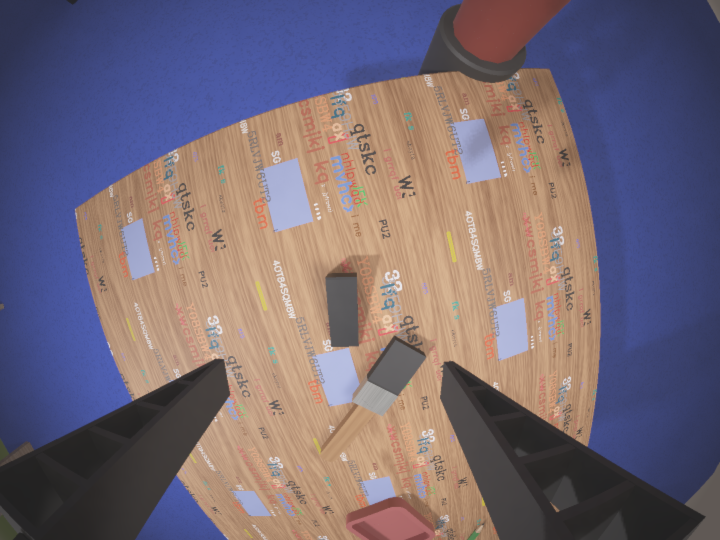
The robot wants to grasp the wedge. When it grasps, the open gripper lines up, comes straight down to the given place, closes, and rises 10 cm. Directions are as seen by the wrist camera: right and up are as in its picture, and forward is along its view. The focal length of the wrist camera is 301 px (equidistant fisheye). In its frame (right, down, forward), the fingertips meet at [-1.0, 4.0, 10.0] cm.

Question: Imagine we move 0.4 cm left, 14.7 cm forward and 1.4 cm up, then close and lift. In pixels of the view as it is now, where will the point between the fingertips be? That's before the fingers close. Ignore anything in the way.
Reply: [343, 301]

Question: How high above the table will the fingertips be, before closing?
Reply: 0.8 cm

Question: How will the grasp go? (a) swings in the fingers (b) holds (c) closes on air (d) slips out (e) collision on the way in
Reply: b

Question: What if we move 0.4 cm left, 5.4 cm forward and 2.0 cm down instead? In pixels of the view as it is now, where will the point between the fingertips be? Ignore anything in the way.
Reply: [333, 381]

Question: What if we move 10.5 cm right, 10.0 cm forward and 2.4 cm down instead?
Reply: [489, 357]
